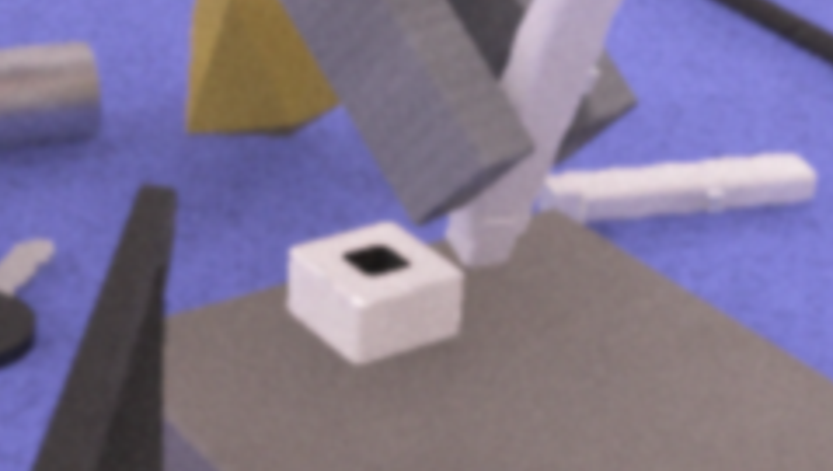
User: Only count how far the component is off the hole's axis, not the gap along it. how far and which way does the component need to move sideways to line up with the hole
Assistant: 13.1 mm left

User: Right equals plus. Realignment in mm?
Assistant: -13.1 mm

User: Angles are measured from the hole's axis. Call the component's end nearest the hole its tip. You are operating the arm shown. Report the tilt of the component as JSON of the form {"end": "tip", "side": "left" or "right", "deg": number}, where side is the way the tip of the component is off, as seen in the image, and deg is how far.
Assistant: {"end": "tip", "side": "left", "deg": 13}

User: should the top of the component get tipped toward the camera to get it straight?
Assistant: no

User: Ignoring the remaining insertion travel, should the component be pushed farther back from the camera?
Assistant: Yes.
